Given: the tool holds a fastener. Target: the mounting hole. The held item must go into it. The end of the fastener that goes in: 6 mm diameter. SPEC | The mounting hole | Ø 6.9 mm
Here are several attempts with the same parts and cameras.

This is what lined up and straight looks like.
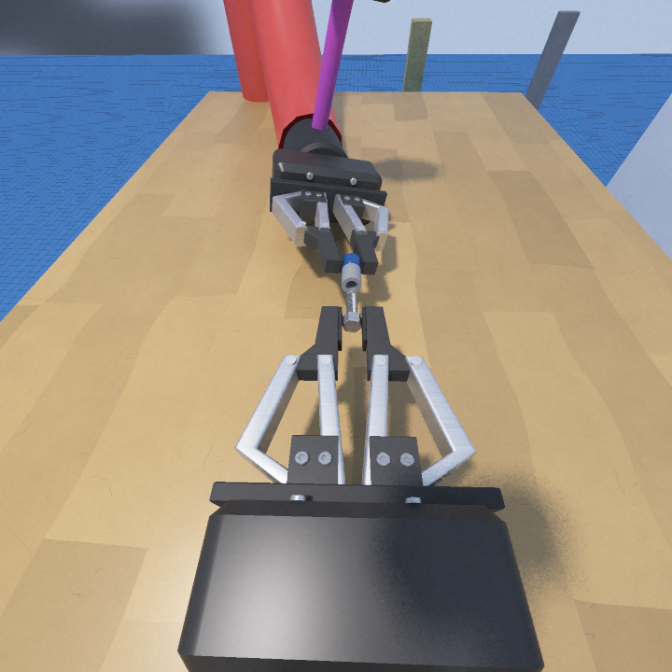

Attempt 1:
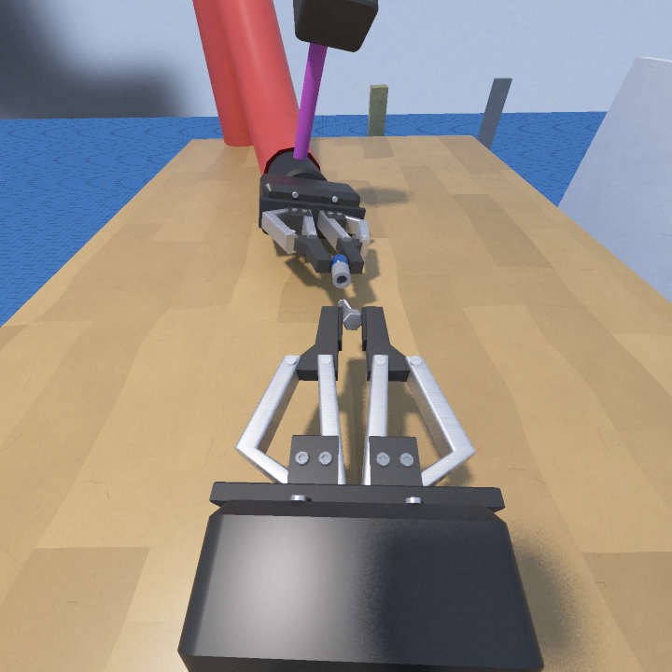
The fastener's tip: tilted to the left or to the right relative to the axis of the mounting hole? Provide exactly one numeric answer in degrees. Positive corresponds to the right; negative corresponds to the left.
-9.8

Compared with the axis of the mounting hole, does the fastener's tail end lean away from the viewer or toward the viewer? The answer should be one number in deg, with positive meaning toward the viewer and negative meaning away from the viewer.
11.0
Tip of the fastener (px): (342, 304)
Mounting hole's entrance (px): (342, 280)
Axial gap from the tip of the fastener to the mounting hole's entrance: 24 mm

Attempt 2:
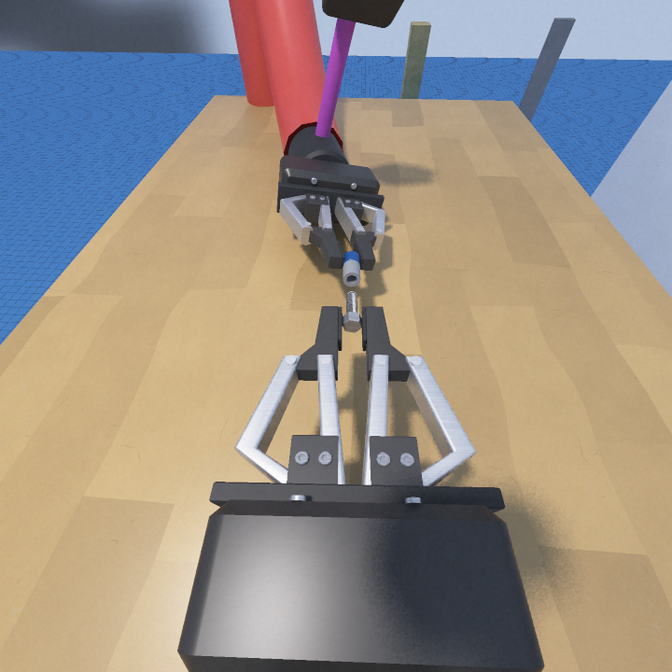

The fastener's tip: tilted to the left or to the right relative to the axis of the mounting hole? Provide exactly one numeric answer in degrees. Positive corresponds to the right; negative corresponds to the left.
0.0

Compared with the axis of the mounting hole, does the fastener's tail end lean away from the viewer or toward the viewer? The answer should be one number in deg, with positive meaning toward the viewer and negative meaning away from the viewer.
0.0
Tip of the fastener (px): (351, 295)
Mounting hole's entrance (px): (351, 279)
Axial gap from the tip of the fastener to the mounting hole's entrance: 30 mm

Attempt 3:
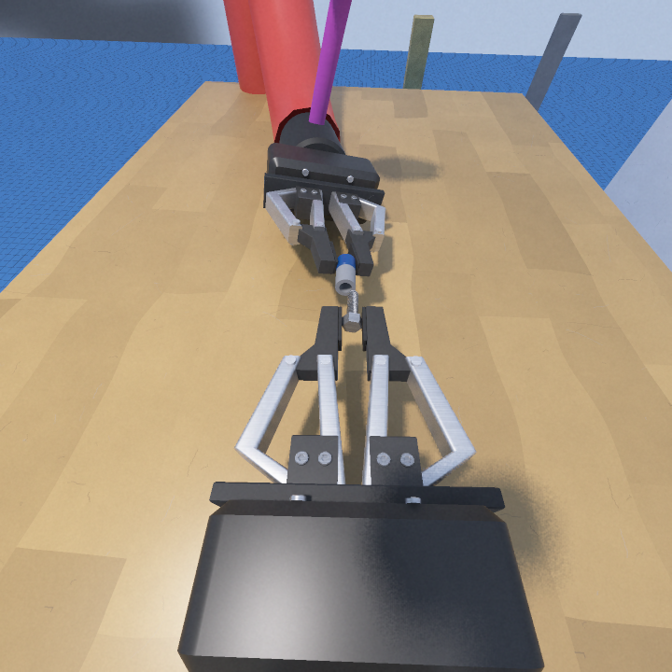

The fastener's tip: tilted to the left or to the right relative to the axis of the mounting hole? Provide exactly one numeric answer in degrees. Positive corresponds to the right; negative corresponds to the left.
1.4

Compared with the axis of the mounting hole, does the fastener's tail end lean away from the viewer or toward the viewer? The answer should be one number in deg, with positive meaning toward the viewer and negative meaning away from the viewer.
-2.5
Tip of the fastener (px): (352, 294)
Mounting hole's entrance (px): (345, 287)
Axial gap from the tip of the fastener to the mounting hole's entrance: 3 mm

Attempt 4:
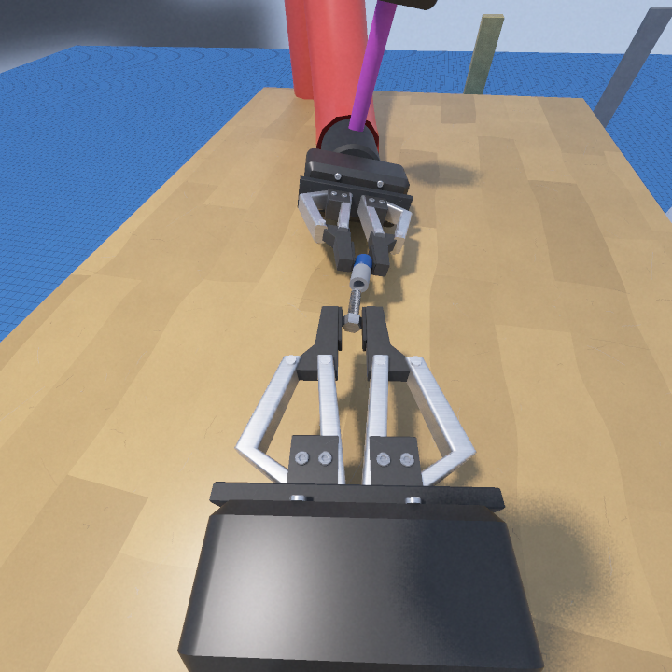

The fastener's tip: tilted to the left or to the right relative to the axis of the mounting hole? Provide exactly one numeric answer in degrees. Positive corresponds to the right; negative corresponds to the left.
-3.3

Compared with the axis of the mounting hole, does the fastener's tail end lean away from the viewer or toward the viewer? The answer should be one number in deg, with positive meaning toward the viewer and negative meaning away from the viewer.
-7.0
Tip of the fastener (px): (356, 292)
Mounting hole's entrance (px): (358, 285)
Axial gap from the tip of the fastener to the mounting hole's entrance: 15 mm

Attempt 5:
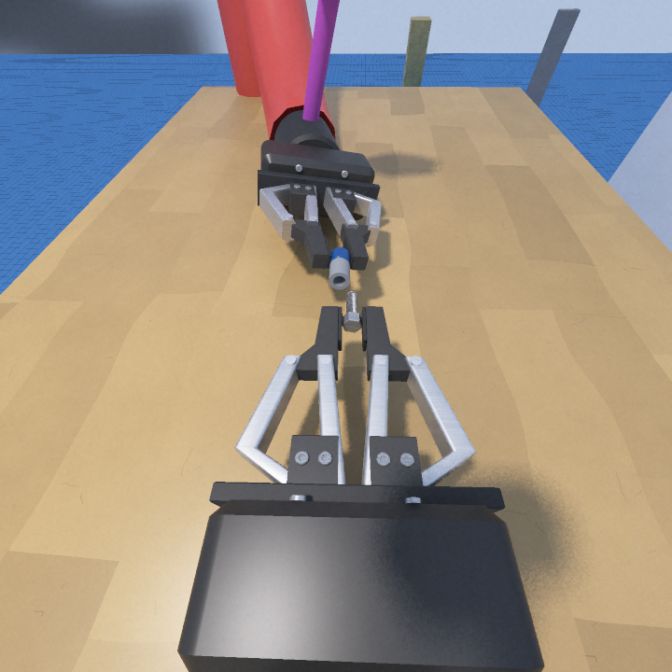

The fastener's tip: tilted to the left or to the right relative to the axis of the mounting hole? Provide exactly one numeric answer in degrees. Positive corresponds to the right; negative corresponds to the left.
0.0

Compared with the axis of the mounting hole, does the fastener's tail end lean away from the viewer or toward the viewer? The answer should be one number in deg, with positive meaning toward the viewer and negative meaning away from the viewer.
0.0
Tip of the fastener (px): (351, 295)
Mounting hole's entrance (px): (339, 281)
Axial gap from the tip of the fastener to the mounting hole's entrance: 3 mm

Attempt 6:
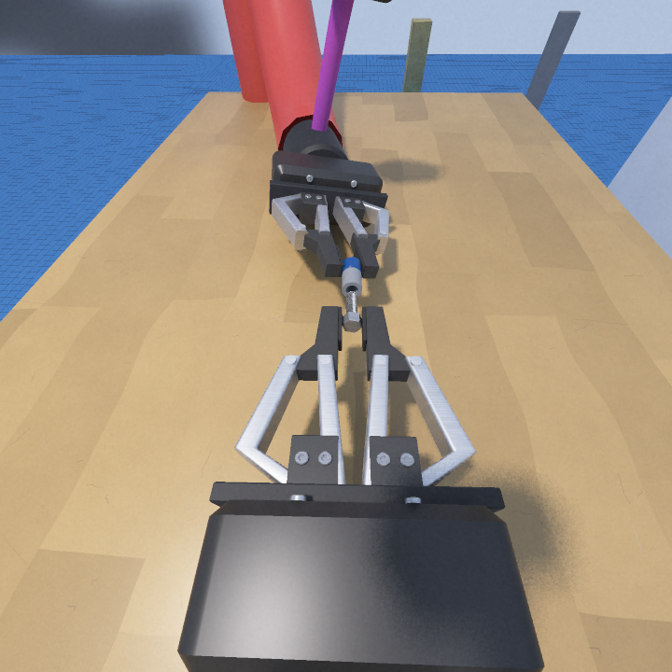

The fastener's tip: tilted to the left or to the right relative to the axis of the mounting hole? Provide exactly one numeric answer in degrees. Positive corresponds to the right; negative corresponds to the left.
0.0

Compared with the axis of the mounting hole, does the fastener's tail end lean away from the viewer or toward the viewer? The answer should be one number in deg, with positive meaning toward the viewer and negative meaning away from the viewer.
-0.1
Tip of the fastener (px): (351, 295)
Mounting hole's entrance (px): (352, 290)
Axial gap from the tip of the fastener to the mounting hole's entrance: 5 mm

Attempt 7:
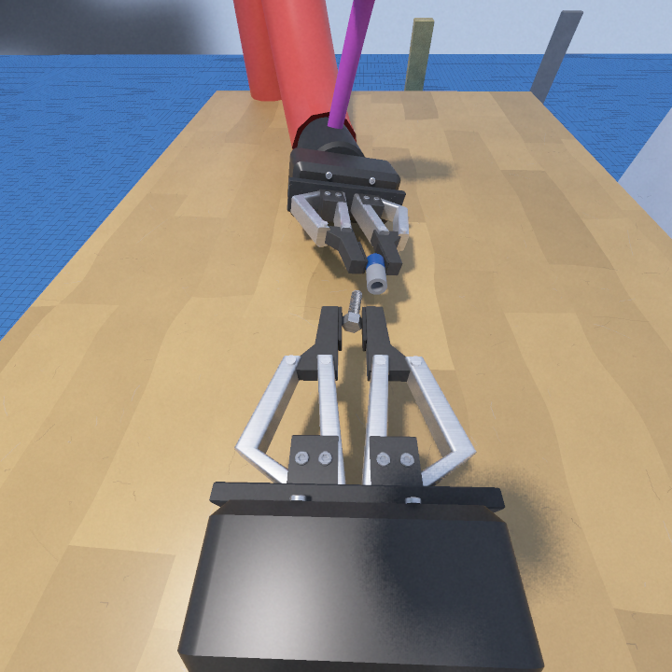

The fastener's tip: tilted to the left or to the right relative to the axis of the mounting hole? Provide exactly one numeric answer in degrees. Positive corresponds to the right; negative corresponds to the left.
8.2

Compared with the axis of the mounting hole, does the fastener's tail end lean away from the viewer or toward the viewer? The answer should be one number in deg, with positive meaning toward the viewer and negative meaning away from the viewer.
-3.2
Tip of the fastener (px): (357, 293)
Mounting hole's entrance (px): (377, 286)
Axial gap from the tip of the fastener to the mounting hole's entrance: 6 mm
